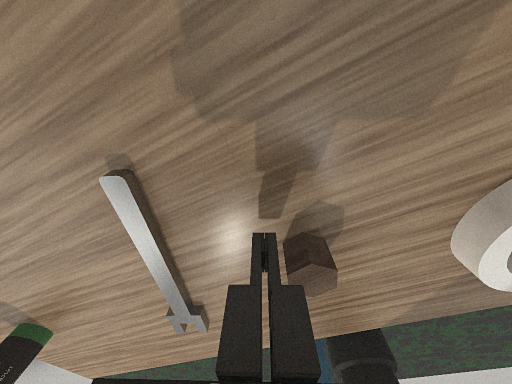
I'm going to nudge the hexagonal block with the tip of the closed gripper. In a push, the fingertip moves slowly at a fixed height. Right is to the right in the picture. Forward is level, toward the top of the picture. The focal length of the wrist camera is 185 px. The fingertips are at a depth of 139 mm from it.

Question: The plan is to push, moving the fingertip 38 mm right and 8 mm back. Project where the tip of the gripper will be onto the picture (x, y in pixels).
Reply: (313, 250)

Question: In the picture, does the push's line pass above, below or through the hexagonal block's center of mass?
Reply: Above it

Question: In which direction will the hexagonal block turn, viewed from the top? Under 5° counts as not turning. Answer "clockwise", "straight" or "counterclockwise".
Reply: clockwise

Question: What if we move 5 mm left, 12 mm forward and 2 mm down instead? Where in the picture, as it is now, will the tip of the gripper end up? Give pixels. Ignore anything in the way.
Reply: (256, 229)
